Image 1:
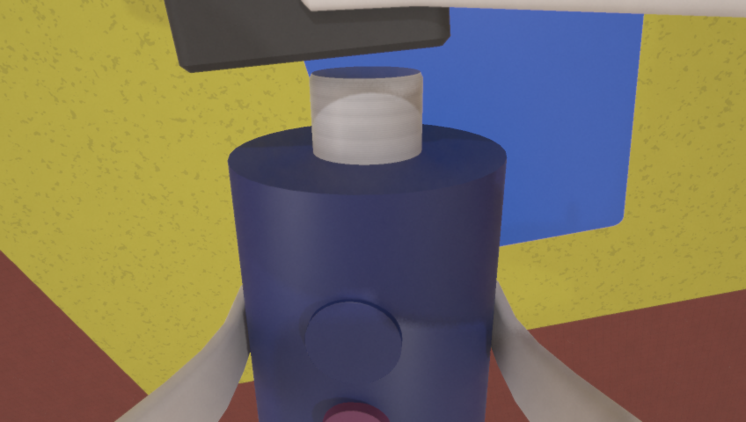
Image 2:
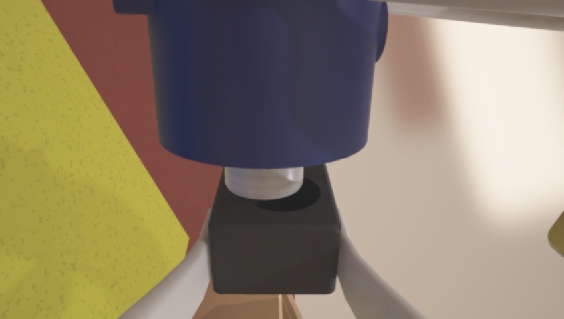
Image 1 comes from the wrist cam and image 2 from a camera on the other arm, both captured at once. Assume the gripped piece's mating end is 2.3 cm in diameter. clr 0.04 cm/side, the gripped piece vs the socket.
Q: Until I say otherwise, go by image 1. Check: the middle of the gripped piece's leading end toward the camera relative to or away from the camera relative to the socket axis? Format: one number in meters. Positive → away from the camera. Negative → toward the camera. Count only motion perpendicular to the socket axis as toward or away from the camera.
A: 0.0053
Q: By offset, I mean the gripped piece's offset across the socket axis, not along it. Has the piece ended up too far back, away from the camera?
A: Yes
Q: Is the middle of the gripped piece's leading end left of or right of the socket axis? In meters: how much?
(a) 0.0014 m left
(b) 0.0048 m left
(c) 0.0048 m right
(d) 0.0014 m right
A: c
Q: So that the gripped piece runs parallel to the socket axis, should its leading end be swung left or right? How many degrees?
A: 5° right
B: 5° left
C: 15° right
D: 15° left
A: B
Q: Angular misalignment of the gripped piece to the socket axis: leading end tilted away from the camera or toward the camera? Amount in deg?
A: 0°
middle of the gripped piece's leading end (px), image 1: (366, 71)
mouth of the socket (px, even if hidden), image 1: (338, 50)
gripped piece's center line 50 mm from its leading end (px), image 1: (369, 288)
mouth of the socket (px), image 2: (282, 190)
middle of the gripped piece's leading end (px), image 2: (264, 183)
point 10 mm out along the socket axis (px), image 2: (283, 162)
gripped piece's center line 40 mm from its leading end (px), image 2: (264, 44)
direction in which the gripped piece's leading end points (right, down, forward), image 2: [-0.02, 0.94, 0.35]
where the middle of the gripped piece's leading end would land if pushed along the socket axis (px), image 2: (264, 197)
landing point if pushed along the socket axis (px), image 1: (363, 45)
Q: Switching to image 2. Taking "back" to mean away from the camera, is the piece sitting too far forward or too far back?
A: too far forward
